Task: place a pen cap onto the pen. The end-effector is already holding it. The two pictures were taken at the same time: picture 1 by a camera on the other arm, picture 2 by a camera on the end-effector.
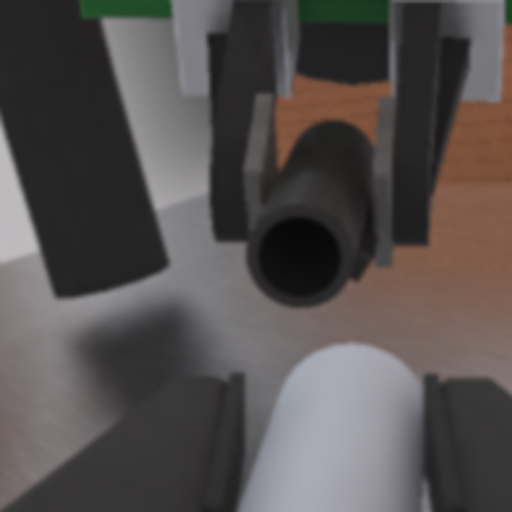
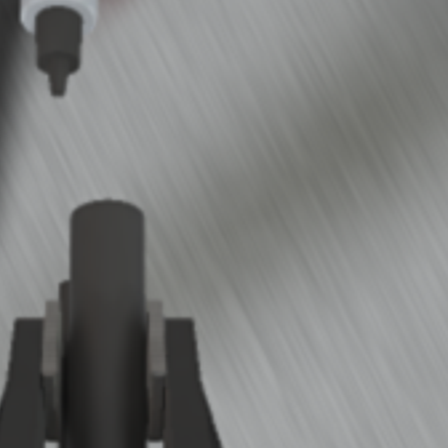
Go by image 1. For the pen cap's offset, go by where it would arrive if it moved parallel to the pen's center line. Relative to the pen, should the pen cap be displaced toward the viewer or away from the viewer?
Away from the viewer

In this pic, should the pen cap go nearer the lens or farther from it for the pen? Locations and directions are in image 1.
Farther

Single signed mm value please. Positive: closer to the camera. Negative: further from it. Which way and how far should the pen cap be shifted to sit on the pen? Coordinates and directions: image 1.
-2.8

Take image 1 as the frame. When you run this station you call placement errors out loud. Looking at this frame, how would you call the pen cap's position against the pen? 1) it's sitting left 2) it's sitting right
1

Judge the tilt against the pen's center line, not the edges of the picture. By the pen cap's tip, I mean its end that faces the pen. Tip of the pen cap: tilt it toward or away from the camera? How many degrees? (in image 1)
Toward, 2°
